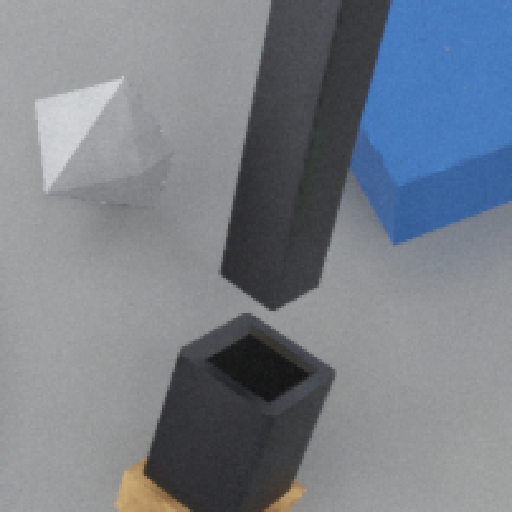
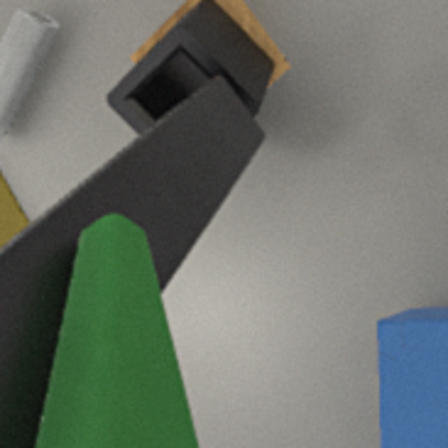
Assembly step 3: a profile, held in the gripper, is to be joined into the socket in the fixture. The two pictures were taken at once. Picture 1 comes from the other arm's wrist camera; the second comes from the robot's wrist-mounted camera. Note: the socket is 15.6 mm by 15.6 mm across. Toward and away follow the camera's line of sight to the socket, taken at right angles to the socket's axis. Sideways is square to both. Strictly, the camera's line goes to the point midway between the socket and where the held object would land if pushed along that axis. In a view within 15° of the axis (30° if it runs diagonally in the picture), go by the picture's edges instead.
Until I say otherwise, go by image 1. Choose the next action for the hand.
Tilt the profile's back end 5 deg right and 5 deg farther from the camera, pivoting on its tip. Twist it 5 deg counterclockwise, as seen from its back end. Move the profile 3 mm right and 9 mm closer to the camera. Then push it straight in.
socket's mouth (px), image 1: (259, 361)
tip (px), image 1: (269, 279)
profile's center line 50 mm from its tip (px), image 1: (320, 51)
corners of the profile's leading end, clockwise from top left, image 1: (216, 272), (266, 247), (321, 285), (272, 312)
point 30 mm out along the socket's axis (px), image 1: (303, 236)
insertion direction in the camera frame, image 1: [-0.28, 0.80, 0.53]
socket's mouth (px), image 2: (181, 103)
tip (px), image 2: (213, 127)
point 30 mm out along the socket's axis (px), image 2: (145, 158)
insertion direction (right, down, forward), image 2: [0.37, -0.48, 0.80]
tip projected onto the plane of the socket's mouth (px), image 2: (225, 104)
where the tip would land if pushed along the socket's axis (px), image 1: (250, 333)
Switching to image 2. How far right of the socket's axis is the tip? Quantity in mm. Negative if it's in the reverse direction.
8
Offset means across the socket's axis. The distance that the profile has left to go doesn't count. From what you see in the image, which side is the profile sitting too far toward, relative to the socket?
The right
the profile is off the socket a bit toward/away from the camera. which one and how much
toward, 5 mm
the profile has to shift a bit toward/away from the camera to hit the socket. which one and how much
away, 5 mm
